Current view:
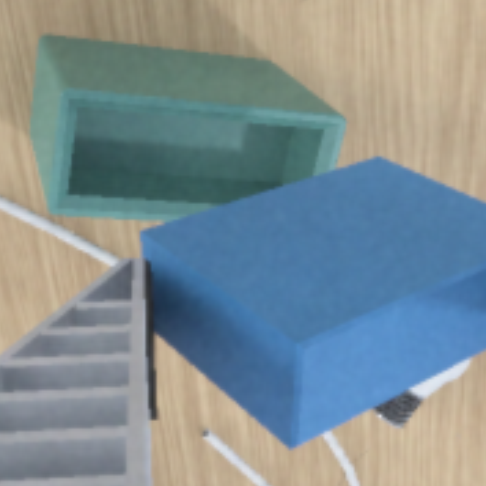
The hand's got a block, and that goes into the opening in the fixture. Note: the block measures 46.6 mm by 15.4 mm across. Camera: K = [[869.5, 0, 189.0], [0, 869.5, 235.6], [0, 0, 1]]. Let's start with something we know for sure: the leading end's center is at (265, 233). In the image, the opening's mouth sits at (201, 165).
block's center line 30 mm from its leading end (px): (408, 319)
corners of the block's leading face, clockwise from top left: (141, 231), (373, 158), (365, 234), (144, 316)
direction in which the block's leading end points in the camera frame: [-0.57, -0.38, 0.73]
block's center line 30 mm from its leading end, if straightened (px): (339, 331)
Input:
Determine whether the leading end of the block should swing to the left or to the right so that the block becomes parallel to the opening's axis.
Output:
right
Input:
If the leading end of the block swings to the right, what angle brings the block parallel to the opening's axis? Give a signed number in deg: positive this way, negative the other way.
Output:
21
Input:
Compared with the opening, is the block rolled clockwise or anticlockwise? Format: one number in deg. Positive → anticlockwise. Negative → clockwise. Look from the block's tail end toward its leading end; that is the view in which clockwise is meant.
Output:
11
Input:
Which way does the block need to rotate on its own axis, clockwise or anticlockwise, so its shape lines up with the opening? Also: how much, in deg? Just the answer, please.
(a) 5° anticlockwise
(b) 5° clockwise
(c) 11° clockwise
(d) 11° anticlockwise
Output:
c
